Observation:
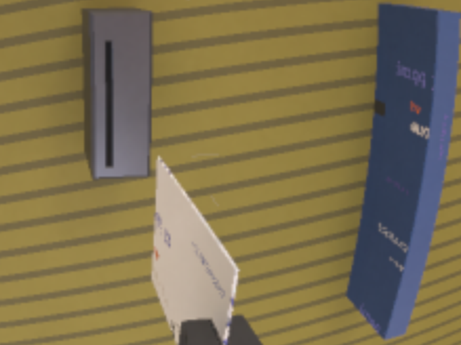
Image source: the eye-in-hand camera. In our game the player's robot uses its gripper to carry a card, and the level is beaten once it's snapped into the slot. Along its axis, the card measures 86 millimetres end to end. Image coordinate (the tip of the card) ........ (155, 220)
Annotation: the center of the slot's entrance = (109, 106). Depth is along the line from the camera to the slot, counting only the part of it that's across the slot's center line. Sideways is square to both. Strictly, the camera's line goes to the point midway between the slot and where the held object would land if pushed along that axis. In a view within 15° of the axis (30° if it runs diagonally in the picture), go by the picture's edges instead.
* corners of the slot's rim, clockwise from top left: (105, 41), (111, 41), (112, 167), (106, 167)
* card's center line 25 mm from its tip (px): (170, 249)
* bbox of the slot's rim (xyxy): [105, 41, 112, 167]
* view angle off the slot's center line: 15°

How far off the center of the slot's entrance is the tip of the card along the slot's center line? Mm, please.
Unclear when looking along the axis: about 15 to 38 mm. A side view would settle it.
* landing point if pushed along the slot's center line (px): (141, 191)

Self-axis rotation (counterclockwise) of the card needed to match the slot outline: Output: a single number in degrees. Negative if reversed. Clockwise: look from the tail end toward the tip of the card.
0

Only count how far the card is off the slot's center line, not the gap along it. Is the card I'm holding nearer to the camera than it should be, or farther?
It's farther than it should be.

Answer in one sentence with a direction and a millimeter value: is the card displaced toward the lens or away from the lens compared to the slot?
It is displaced 43 mm away from the lens.
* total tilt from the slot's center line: 1°
